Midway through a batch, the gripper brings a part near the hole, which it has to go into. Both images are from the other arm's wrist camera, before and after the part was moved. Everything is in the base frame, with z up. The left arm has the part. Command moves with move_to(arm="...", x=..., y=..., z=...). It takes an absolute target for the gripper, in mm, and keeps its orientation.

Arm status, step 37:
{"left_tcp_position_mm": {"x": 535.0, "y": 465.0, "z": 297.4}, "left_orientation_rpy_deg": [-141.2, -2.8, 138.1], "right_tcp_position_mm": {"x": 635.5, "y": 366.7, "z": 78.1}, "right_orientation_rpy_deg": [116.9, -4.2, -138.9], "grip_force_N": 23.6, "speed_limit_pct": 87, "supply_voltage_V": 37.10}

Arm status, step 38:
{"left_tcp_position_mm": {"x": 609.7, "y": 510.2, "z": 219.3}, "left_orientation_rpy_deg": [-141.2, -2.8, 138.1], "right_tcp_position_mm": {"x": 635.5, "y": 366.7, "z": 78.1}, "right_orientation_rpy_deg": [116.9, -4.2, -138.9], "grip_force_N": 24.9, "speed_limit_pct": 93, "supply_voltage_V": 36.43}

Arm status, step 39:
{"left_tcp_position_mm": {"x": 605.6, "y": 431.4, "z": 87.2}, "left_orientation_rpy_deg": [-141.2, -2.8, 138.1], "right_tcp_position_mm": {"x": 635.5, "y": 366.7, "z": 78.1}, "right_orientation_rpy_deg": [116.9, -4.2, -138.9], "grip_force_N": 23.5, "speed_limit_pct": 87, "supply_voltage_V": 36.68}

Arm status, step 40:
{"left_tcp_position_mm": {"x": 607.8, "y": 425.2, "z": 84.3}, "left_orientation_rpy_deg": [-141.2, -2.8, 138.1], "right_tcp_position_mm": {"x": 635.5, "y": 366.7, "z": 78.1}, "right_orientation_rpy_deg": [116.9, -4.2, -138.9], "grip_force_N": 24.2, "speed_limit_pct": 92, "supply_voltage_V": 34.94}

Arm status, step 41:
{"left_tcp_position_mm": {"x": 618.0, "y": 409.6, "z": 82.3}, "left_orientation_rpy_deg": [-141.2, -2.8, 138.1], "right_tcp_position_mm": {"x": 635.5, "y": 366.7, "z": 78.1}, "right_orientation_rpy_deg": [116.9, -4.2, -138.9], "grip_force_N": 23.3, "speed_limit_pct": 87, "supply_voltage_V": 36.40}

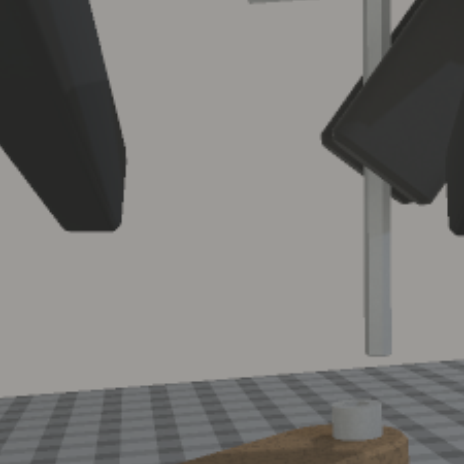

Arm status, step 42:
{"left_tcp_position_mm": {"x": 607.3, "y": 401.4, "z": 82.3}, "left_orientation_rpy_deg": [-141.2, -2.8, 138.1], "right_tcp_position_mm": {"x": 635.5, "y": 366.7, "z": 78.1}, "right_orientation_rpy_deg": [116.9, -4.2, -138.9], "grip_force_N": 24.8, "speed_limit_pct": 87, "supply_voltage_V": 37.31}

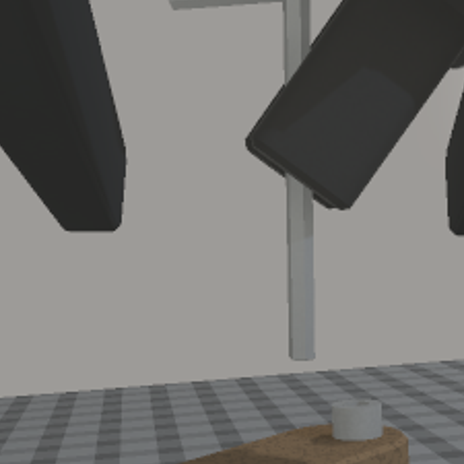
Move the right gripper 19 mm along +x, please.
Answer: move_to(arm="right", x=654.5, y=366.7, z=78.1)
